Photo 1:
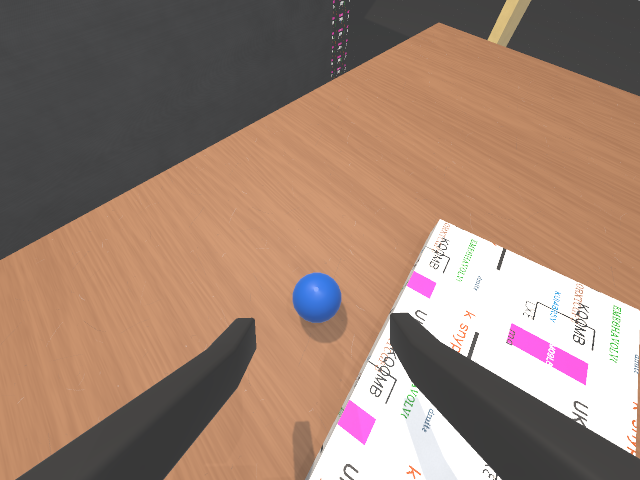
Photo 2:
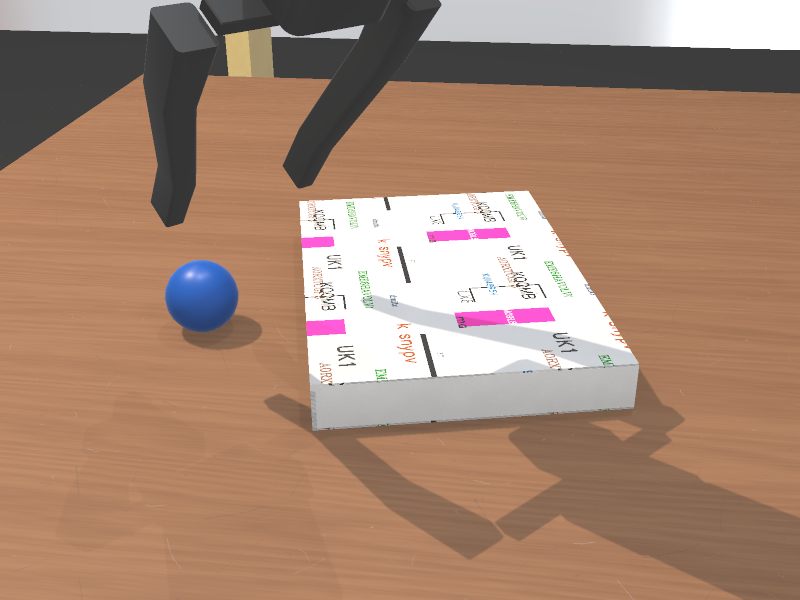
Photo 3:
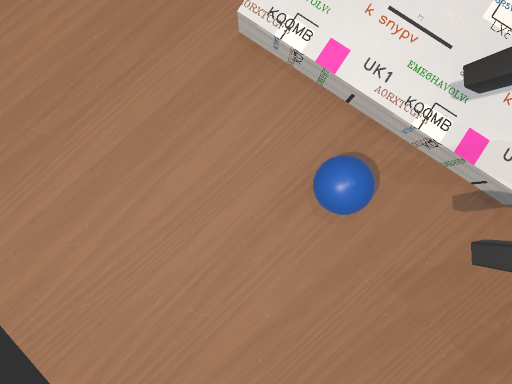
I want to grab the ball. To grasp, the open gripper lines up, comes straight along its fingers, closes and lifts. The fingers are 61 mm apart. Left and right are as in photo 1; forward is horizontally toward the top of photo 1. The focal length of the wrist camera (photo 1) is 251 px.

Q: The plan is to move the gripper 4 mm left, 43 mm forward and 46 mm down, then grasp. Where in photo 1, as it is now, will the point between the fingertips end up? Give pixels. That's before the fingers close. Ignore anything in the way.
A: (317, 278)

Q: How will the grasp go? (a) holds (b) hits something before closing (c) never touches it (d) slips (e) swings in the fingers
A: d

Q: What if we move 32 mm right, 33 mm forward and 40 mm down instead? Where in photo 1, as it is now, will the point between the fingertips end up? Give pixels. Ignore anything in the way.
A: (371, 289)

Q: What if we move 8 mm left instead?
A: (304, 331)

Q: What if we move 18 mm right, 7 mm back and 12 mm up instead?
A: (368, 343)

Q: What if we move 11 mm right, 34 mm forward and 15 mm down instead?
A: (341, 273)

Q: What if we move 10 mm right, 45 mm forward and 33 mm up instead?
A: (344, 207)

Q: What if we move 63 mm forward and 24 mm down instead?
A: (322, 238)

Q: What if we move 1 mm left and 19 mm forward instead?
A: (319, 290)
